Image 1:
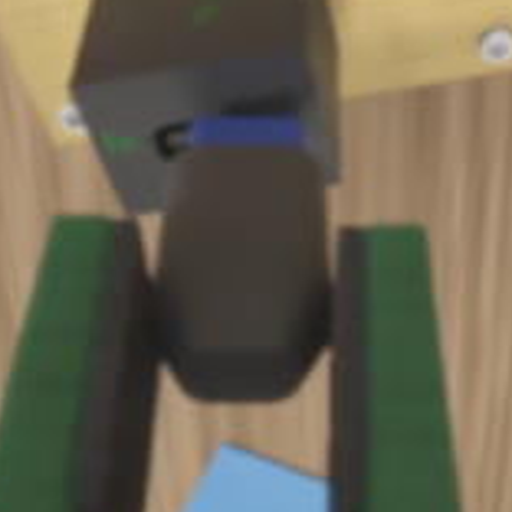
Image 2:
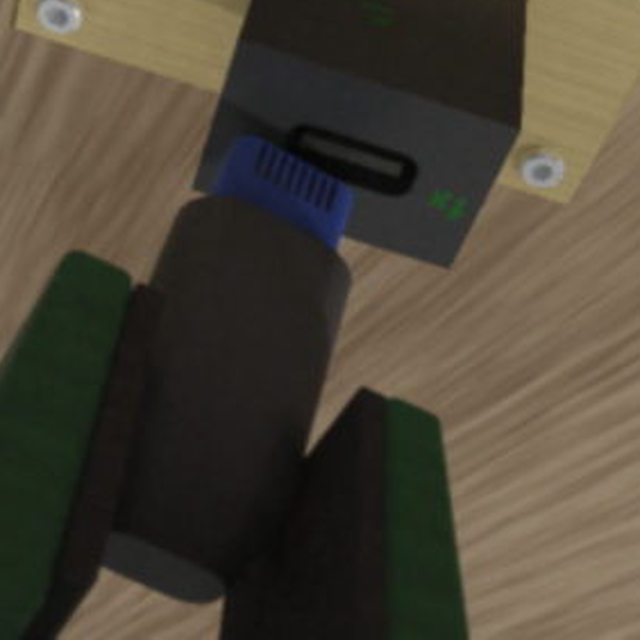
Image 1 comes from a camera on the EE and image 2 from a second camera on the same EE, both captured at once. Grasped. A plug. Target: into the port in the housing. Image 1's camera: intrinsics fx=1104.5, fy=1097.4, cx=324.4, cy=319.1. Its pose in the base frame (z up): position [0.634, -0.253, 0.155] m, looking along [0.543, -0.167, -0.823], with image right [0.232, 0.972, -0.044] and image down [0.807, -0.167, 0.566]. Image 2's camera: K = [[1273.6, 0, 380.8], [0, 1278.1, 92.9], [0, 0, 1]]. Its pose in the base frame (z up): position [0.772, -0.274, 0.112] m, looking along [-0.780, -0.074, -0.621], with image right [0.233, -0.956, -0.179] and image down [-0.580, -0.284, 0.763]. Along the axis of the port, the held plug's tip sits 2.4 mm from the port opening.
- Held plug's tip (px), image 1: (248, 135)
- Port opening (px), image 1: (209, 138)
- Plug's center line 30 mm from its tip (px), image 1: (241, 321)
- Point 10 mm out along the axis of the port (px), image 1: (202, 199)
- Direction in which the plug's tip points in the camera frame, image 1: [-0.03, -0.65, 0.76]
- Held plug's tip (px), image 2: (290, 174)
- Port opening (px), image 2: (350, 161)
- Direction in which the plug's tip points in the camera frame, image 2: [0.20, -0.67, 0.72]
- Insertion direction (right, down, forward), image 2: [0.11, -0.61, 0.78]
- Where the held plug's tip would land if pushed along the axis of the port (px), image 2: (294, 155)
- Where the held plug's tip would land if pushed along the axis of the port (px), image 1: (249, 121)
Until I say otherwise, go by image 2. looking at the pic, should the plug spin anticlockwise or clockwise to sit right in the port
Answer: anticlockwise
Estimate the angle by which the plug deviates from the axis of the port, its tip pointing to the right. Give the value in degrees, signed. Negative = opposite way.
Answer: +4
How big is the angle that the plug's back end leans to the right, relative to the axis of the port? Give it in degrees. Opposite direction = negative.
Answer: -4
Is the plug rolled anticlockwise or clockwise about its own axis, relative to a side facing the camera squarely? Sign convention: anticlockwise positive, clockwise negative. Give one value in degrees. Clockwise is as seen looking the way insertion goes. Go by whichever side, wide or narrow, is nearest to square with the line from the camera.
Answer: -14
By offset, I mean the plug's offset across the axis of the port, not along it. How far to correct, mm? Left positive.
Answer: -4.9 mm
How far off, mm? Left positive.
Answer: 4.9 mm
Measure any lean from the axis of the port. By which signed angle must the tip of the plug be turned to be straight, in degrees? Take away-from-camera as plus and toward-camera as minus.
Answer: +6°
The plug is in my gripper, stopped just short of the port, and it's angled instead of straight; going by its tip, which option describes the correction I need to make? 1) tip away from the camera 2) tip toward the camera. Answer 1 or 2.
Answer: 1
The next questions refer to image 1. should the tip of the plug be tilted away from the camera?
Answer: no
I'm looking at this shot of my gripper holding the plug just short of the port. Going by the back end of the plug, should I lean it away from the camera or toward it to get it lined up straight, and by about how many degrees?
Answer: Away from the camera, 7°
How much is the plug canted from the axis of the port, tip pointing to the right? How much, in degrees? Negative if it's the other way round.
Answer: -1
